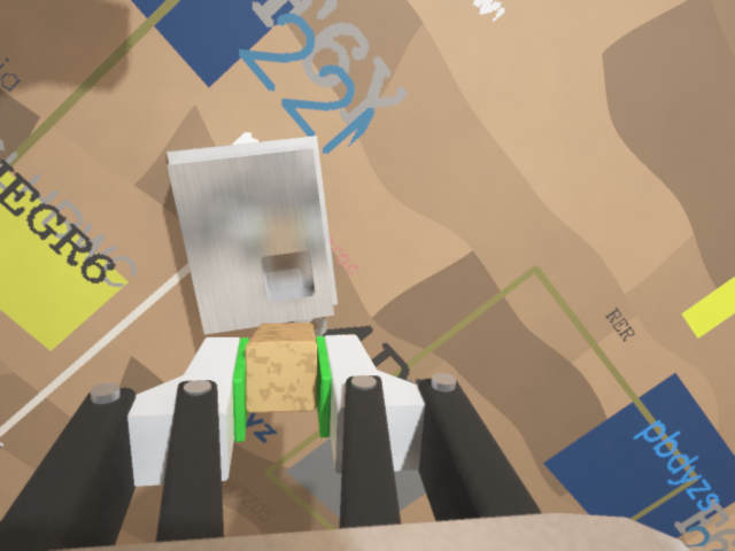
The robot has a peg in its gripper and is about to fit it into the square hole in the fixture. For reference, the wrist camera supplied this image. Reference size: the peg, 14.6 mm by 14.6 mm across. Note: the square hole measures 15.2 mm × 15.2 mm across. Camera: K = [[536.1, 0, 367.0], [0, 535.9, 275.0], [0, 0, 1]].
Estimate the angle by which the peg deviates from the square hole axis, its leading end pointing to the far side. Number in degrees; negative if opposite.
17.6

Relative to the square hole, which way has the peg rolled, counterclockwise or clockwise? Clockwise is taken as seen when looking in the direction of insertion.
Clockwise

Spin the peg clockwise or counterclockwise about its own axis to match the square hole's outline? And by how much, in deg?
8.4 degrees counterclockwise

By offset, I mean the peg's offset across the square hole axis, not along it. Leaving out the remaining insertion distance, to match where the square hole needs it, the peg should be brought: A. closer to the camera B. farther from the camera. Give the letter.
A

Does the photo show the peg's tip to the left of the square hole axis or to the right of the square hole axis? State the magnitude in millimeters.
1 mm left

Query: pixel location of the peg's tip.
(286, 349)

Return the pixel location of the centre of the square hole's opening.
(288, 276)

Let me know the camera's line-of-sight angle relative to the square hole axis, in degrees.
18.9

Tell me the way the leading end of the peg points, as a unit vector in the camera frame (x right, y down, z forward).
[-0.12, -0.02, 0.99]

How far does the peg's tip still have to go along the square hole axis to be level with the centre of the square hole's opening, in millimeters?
27 mm

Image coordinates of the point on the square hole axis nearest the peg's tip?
(289, 309)

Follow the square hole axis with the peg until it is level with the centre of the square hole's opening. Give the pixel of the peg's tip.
(285, 311)

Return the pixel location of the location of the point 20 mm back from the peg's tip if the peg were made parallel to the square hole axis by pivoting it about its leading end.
(287, 387)
